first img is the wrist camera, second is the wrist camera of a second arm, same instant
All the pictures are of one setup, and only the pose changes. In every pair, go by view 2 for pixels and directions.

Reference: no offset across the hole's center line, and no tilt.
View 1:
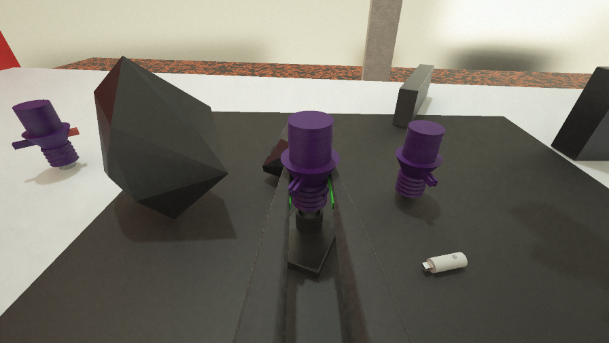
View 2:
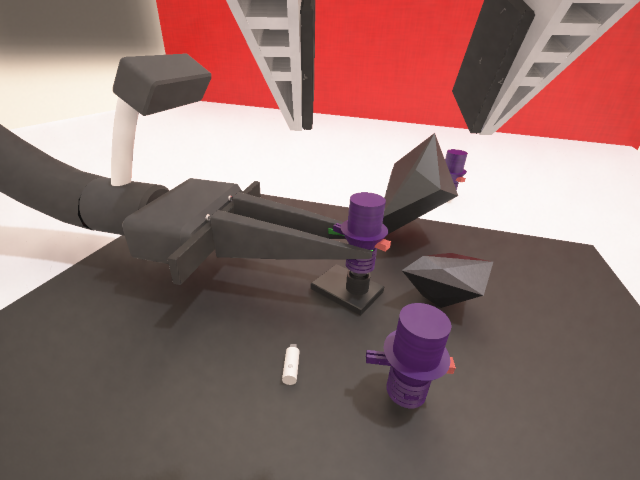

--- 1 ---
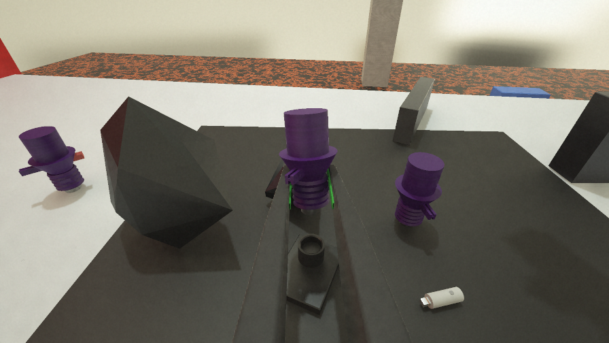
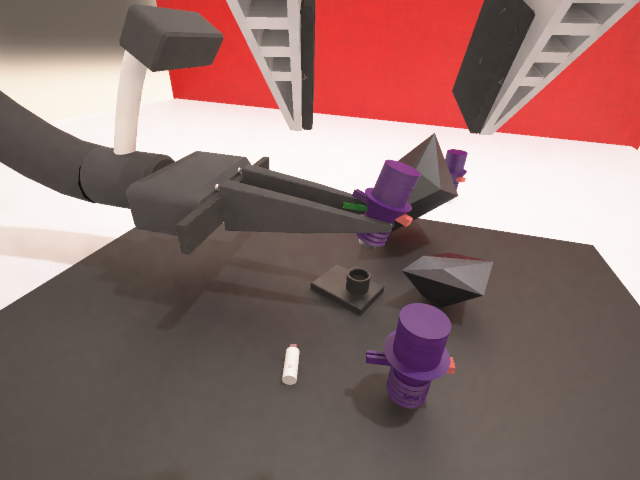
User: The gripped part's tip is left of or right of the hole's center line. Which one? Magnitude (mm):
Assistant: Right, 3.4 mm
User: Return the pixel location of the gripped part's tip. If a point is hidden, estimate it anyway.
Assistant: (367, 244)
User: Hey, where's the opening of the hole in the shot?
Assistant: (358, 274)
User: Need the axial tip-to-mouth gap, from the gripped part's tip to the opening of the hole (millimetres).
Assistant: 26.1 mm

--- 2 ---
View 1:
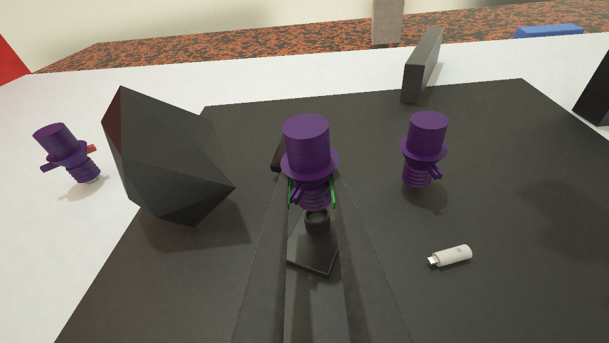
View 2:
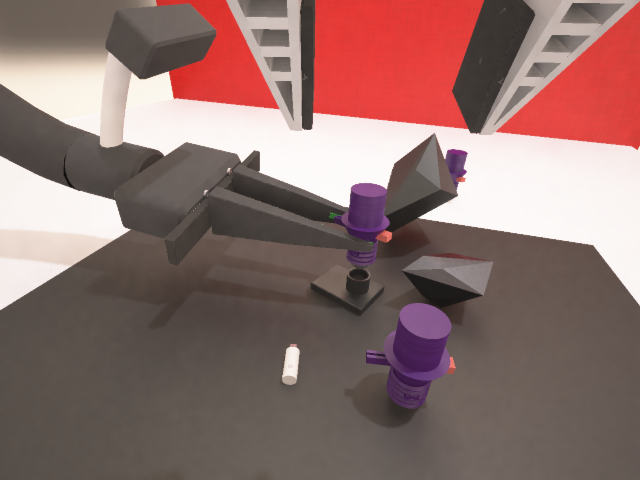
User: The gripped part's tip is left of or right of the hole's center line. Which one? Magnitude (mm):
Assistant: Left, 0.1 mm
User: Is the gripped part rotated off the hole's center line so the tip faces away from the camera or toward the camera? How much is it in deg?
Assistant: 0 degrees
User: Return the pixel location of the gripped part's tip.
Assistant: (359, 264)
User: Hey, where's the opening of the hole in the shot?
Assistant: (358, 274)
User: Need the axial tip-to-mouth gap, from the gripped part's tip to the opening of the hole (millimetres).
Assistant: 9.0 mm
